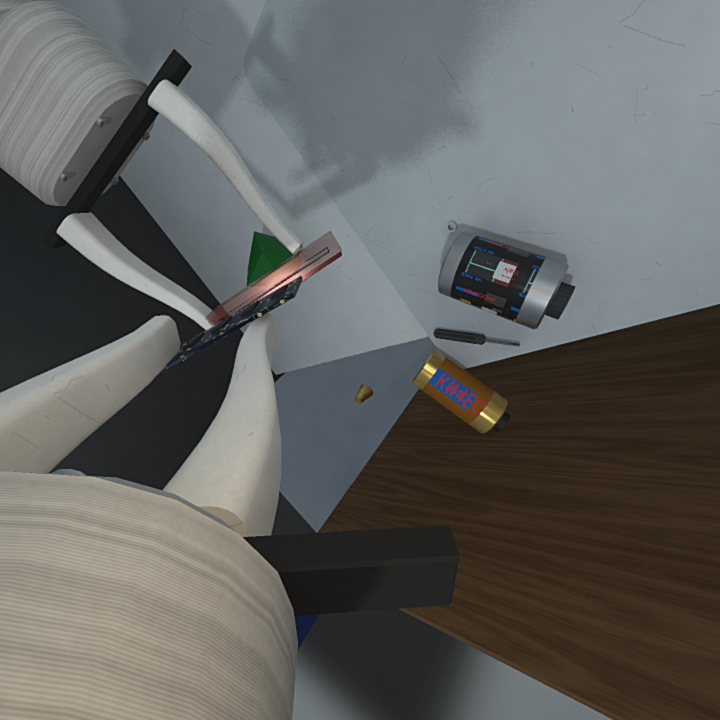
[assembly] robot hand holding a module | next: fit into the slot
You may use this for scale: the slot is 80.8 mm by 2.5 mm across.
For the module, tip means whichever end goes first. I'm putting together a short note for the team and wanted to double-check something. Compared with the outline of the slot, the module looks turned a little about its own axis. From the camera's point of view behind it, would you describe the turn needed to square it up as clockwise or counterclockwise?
Counterclockwise
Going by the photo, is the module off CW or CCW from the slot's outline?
It's off 3° CW.
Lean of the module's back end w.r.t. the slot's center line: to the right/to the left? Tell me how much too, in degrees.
right, 1°
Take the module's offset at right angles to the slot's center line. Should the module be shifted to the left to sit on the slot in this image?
No
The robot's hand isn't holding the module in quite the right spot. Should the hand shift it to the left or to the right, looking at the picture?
It should shift it to the right.
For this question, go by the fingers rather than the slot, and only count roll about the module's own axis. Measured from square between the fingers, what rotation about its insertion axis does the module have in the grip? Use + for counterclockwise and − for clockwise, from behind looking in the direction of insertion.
28°
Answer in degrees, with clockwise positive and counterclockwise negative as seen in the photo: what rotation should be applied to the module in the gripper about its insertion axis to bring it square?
+28°
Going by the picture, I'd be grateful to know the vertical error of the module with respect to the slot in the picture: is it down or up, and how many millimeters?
Down, 1 mm
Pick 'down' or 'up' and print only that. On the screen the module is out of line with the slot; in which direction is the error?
down
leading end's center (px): [226, 320]
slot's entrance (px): [271, 287]
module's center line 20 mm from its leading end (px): [212, 335]
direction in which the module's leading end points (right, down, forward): [-0.06, -0.40, 0.91]
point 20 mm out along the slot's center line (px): [265, 295]
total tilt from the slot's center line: 1°
